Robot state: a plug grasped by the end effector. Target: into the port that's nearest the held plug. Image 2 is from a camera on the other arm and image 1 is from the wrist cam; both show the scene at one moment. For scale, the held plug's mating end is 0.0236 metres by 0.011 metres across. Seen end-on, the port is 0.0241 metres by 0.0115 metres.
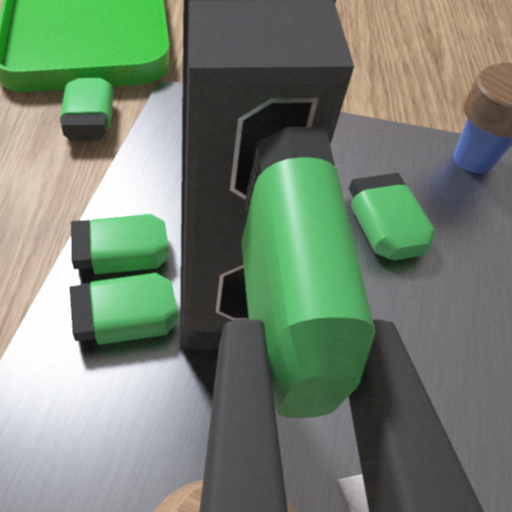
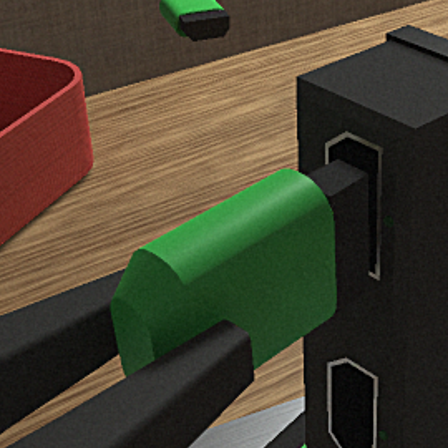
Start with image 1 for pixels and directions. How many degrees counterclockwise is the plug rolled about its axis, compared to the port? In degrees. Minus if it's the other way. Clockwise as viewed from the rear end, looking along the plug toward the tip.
-2

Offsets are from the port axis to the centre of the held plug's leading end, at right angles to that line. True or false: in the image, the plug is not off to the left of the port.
True

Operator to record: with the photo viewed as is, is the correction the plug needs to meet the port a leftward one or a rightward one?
Leftward

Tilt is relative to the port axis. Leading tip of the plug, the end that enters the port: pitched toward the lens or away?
Toward the lens

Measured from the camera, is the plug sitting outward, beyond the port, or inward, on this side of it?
Outward

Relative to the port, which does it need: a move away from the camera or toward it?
toward
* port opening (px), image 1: (268, 156)
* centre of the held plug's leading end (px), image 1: (279, 174)
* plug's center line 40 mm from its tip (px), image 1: (311, 374)
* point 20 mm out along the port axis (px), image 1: (279, 237)
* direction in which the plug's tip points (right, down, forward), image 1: [0.00, -0.86, 0.51]
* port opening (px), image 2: (352, 202)
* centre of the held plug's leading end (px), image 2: (345, 220)
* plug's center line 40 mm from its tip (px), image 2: (156, 339)
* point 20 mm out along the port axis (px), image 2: (263, 247)
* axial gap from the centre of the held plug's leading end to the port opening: 3.6 mm
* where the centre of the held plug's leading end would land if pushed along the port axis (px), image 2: (360, 212)
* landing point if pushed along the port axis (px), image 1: (277, 161)

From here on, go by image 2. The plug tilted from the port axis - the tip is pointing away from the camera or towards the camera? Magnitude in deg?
towards, 1°
